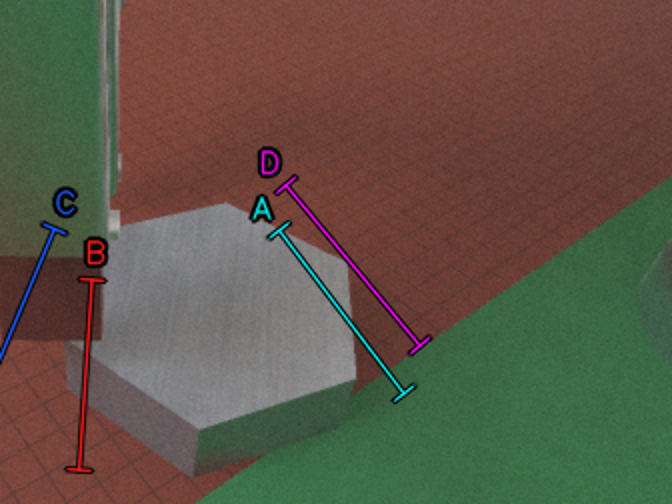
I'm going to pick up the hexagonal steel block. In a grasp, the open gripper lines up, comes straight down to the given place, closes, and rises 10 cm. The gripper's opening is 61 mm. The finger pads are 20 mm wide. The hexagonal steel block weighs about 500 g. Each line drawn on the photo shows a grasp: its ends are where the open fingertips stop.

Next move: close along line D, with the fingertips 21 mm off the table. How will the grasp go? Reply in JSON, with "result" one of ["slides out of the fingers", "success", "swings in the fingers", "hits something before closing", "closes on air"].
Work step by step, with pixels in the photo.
Open fingertips: [286, 185] and [419, 345]
Way in: clear.
Between the pads: nothing. They close 3 mm short of it.
Answer: {"result": "closes on air"}
